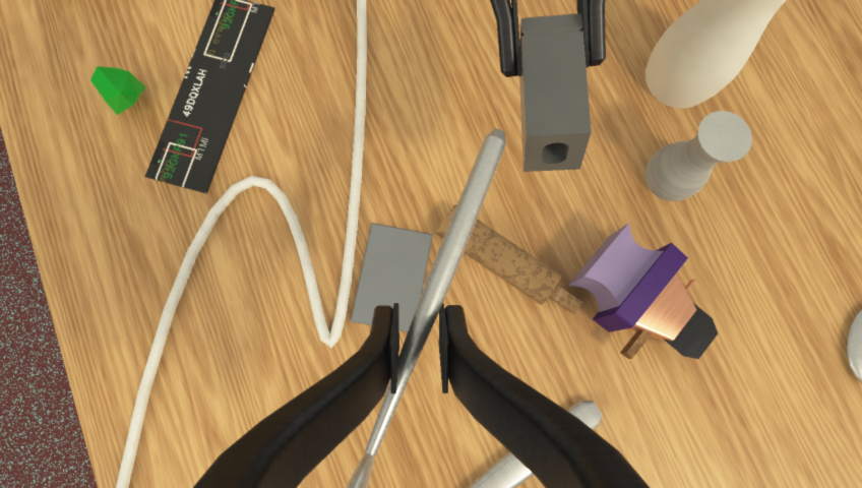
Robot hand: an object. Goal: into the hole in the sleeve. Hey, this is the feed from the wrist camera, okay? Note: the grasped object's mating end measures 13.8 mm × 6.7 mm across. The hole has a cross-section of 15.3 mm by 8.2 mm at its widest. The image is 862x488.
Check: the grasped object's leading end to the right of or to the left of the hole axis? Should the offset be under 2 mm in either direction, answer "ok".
left
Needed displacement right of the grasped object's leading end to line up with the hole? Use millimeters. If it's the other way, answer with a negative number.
17.2
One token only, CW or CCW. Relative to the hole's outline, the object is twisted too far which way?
CW
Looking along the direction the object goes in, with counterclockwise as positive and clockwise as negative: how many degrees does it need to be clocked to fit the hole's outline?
8°
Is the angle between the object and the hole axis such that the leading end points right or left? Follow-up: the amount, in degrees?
21° right
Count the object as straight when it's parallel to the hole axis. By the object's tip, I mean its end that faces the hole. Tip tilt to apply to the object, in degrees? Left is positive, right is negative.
+21°
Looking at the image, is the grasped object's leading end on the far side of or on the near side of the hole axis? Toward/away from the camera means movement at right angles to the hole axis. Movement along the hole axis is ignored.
near side
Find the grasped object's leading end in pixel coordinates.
[498, 135]
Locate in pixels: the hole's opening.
[554, 153]
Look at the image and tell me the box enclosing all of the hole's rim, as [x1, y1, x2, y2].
[541, 142, 568, 163]
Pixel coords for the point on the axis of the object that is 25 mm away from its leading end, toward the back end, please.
[468, 208]
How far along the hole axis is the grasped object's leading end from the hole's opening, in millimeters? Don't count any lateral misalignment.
1.0 mm
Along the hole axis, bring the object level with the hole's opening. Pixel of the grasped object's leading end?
[497, 132]
